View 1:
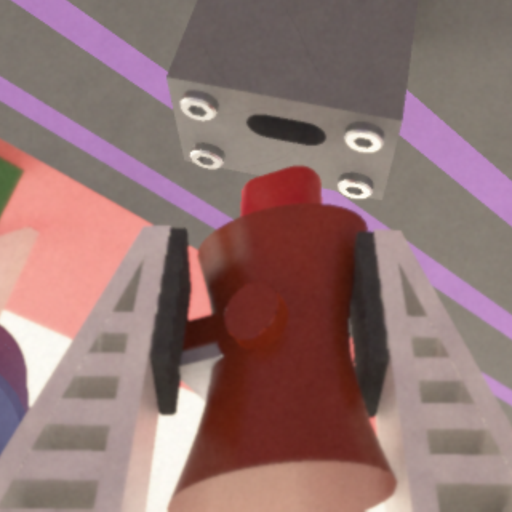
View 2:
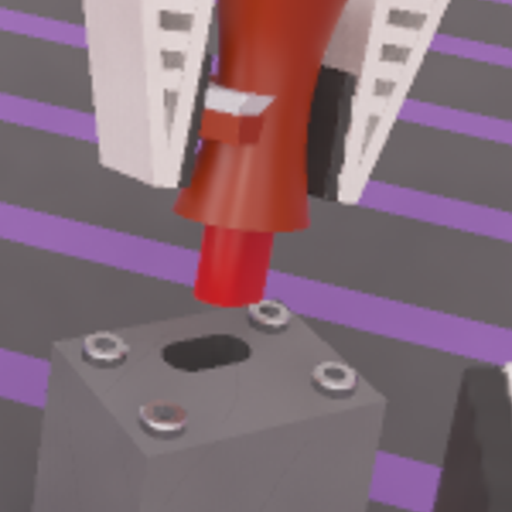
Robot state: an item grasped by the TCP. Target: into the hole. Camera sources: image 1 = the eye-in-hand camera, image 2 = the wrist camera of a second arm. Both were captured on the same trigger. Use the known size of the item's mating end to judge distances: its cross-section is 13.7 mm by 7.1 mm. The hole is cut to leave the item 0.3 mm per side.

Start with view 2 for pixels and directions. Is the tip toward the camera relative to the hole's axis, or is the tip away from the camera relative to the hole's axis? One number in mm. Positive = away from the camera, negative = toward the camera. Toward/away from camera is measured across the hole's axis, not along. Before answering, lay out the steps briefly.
View 2: tip at [228, 298], hole at [206, 352]
View 1: tip at [281, 184], hole at [286, 130]
Let g be the gap along the axis, d the offset away from view 2's camera, and s the offset to the right in view 2
s ≈ 1.9 mm
In view 2 it looks 7.9 mm out along the axis: 0.85 g + 0.53 d = 7.9
In view 1 it looks 8.9 mm out along the axis: 0.86 g - 0.44 d + 0.24 s = 8.9
Solving: g = 9.6 mm, d = -0.5 mm
Final answer: -0.5
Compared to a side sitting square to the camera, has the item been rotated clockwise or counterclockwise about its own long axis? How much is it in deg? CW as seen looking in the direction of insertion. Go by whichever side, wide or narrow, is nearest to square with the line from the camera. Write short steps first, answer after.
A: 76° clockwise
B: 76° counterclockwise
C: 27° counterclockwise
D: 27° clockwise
Across its tip, its midline runs from [208, 292] to [248, 305]
Square to the camera, that would run from [205, 294] to [251, 303]
So it's rolled about 27° clockwise
Final answer: D
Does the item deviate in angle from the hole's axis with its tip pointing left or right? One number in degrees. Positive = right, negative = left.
-1
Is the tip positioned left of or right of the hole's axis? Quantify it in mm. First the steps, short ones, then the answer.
Tip at [228, 298], hole at [206, 352]
Gap along the axis ≈ 9.6 mm
Pushed straight in, it lands at [219, 356]
Its miss has a component of 13.0 px right
Scale that way ≈ 6.85 px/mm
Offset = 13.0 / 6.85 = 1.9 mm
Final answer: Right, 1.9 mm
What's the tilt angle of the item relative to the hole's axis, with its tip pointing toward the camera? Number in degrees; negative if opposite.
19
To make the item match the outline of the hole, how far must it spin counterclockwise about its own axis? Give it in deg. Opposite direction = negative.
-26
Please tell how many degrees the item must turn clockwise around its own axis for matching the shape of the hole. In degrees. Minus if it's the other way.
26
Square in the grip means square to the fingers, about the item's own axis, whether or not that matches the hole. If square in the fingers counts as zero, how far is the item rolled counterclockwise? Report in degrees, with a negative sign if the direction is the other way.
26
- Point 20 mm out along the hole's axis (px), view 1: [258, 238]
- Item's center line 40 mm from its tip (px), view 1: [279, 442]
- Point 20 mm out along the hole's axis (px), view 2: [224, 230]
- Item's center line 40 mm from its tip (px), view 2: [275, 26]
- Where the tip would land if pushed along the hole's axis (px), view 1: [293, 136]
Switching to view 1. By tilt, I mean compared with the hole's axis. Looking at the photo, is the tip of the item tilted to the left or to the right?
To the left.
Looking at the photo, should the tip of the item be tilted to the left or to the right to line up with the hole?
To the right.
